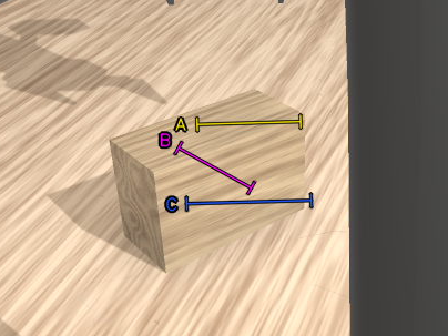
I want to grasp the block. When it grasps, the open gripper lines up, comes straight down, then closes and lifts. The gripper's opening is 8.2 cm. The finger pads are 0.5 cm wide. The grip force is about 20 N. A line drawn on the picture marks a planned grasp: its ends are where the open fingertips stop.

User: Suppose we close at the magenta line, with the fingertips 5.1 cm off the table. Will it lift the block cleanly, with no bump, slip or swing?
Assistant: Yes
